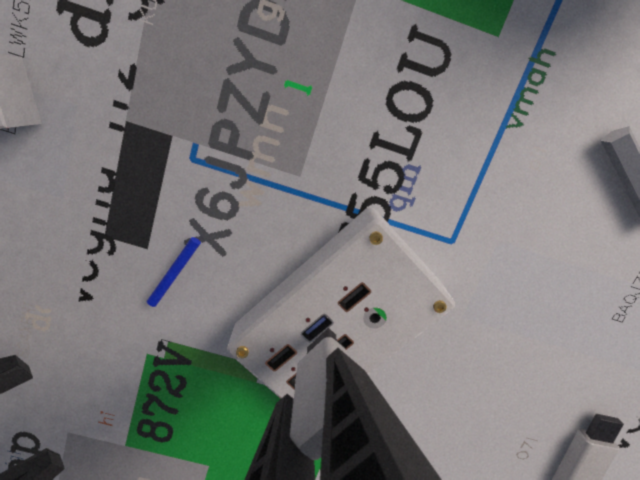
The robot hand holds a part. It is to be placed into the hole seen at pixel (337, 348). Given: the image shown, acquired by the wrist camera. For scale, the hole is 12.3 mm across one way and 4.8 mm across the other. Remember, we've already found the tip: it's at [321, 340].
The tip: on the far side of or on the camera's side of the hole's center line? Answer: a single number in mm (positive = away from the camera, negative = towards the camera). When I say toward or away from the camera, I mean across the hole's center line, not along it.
-7.8
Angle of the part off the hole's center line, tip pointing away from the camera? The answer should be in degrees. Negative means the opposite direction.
1
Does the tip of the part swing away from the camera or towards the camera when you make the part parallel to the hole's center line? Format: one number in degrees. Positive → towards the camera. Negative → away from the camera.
1
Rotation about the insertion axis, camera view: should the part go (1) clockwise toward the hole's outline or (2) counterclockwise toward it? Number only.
1
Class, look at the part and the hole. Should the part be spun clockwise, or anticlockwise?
clockwise
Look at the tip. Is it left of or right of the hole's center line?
left
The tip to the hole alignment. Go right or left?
right
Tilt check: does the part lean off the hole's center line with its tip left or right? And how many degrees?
right, 1°
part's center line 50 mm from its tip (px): [320, 435]
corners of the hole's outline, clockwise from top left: [322, 353], [345, 335], [353, 342], [330, 360]
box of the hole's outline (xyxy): [322, 335, 353, 360]
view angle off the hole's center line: 32°
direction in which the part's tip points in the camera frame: [0.01, -0.30, 0.95]
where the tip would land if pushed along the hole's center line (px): [321, 331]
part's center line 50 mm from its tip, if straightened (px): [325, 436]
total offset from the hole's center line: 9.9 mm
